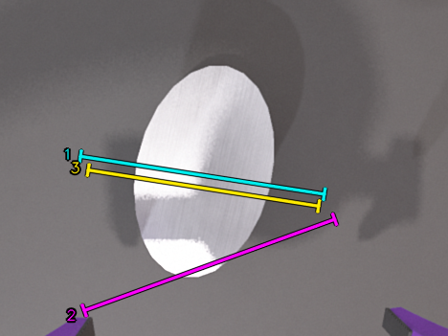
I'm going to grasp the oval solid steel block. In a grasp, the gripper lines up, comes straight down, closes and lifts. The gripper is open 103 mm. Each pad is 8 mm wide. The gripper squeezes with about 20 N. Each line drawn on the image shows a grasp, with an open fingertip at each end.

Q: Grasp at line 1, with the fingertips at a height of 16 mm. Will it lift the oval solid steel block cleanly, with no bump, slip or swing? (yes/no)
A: yes
